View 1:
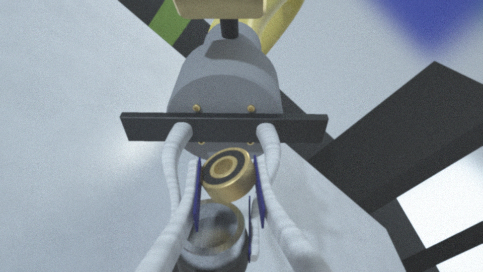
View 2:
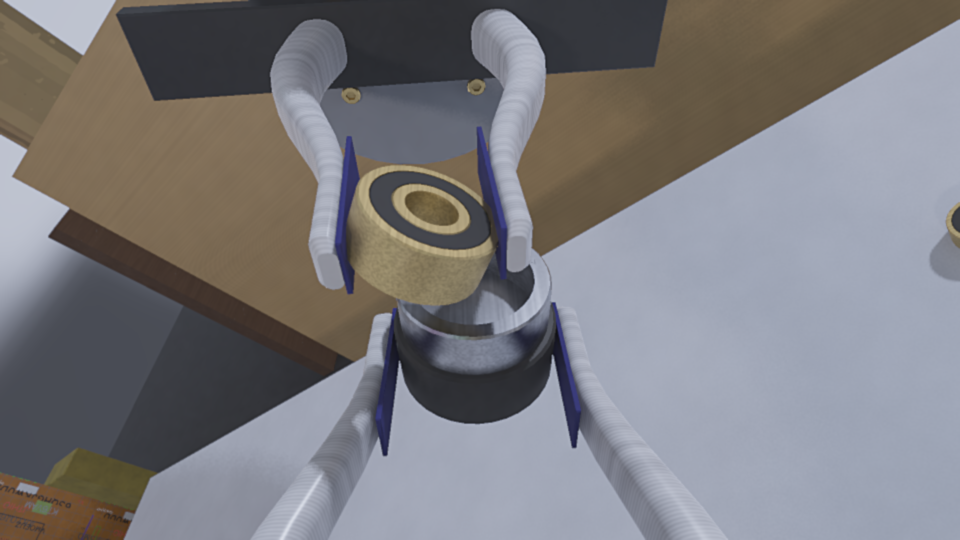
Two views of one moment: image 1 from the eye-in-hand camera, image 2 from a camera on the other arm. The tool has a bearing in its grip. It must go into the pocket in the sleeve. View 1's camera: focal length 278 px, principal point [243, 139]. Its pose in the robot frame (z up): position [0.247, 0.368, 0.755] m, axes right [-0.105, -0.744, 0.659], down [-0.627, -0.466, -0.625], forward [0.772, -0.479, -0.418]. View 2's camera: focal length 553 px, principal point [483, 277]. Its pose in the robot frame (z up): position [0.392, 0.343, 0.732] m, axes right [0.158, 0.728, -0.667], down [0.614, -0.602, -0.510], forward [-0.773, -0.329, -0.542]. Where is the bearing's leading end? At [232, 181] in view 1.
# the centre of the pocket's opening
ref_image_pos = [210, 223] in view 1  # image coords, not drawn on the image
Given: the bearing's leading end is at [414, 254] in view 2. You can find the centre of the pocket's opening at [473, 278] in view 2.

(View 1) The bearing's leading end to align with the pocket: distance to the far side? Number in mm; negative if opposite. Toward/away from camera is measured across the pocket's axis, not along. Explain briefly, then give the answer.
View 1: leading end at [232, 181], pocket at [210, 223]
View 2: leading end at [414, 254], pocket at [473, 278]
Let g be the gap along the axis, d the offset away from view 1's camera, and s the offset to the right in view 1
s ≈ 10.0 mm
In view 1 it looks 15.1 mm out along the axis: 0.64 g + 0.77 d - 0.05 s = 15.1
In view 2 it looks 4.0 mm out along the axis: 0.72 g - 0.68 d - 0.09 s = 4.0
Solving: g = 14.5 mm, d = 8.2 mm
So: -8.2
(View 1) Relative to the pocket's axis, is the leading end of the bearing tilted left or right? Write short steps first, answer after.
Leading end at [232, 181]
10 mm back along its center line: [221, 164]
If it were straight, that would be at [231, 161]
The difference has a component of 10.1 px left
At about 2.61 px/mm, that's 10.1 / 2.61 = 3.9 mm
Its rear end leans asin(3.9 / 10) = 23° that way, so its leading end points right
So: right
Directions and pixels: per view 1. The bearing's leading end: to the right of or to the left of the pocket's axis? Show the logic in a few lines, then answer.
Leading end at [232, 181], pocket at [210, 223]
Gap along the axis ≈ 14.6 mm
Pushed straight in, it lands at [233, 206]
Its miss has a component of 23.9 px right
Scale that way ≈ 2.39 px/mm
Offset = 23.9 / 2.39 = 10.0 mm
So: right
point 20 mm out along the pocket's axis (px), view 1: [206, 187]
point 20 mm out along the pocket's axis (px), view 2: [470, 186]
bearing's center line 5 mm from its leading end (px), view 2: [424, 228]
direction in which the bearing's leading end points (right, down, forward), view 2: [-0.37, 0.72, 0.59]
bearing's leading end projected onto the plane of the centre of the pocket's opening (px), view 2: [422, 318]
